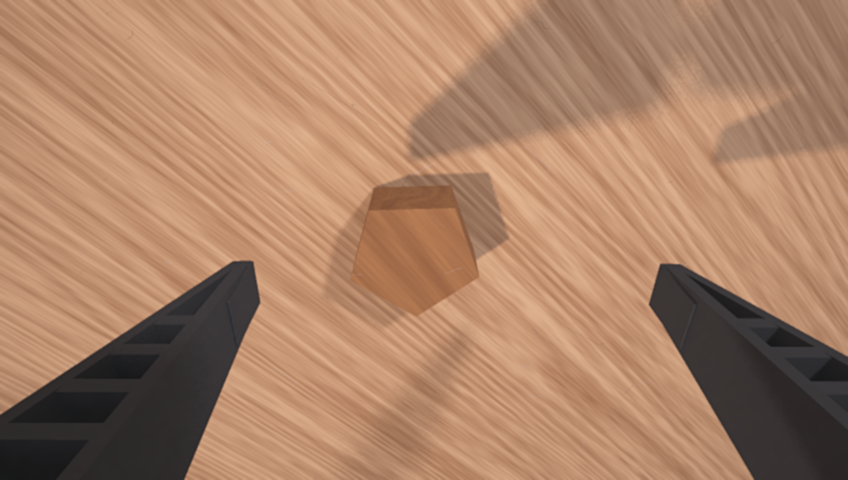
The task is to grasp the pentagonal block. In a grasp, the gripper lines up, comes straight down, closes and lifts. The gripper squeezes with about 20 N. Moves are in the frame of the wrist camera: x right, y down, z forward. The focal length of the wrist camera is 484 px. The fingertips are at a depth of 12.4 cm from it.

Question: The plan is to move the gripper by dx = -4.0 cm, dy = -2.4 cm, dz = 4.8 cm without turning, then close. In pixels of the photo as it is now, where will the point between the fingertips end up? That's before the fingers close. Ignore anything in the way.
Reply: [335, 202]

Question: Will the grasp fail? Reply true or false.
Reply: true
